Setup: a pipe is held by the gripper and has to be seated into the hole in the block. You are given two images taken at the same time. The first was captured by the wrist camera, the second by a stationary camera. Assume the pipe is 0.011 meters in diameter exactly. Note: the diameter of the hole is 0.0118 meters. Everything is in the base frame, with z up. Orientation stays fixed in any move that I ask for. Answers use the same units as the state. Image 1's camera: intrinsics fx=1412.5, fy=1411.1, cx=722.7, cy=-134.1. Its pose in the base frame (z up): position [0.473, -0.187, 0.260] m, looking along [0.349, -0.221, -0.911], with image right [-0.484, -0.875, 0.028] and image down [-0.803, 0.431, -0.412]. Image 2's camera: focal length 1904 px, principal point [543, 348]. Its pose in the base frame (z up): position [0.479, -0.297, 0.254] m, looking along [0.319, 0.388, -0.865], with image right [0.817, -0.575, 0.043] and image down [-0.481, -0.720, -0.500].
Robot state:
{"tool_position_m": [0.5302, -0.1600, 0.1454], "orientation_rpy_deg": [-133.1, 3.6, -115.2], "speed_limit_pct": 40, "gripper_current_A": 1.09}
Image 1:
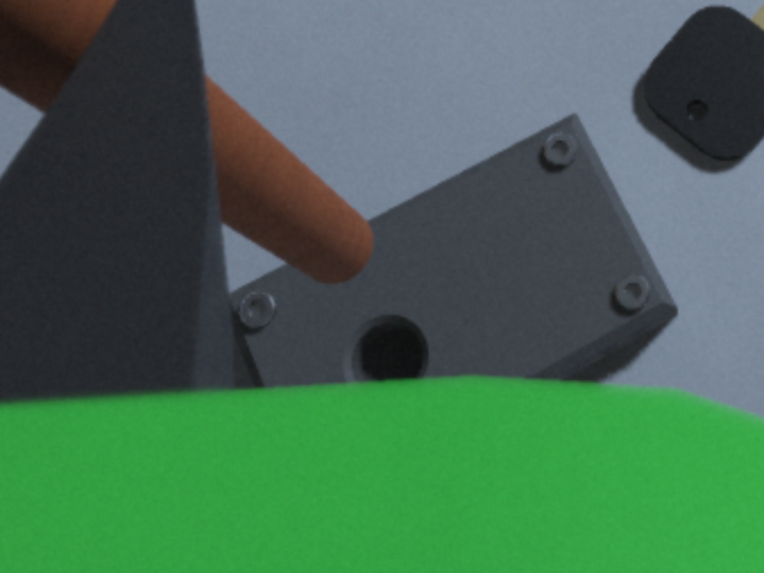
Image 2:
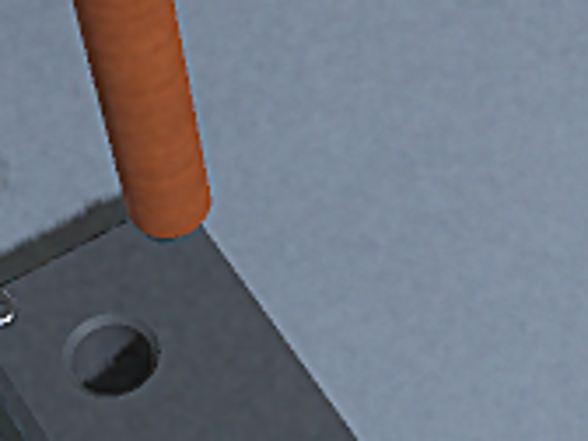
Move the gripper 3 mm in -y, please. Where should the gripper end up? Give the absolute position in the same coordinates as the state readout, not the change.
[0.5302, -0.1630, 0.1454]
